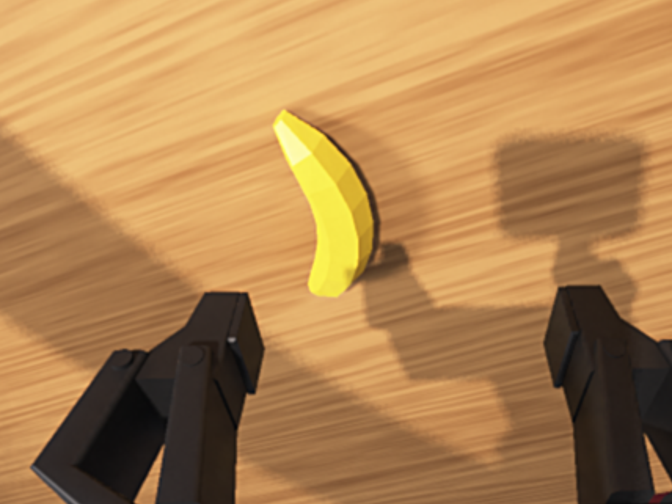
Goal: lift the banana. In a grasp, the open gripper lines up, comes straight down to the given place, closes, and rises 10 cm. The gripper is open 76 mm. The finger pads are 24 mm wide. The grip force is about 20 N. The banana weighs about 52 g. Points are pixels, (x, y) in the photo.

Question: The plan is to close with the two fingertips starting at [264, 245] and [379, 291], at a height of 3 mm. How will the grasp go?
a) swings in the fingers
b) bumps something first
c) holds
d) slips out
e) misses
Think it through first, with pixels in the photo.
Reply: Way in: clear.
The fingers overlap it by 20 mm from their tips.
Width at the pads: 26 mm
Once gripped, the pads press on it about 10° from head-on.
Weight: about 52 g
Center of mass: [334, 222], 47 mm horizontally from the middle of where it's gripped
The pads can hold that.
Answer: c
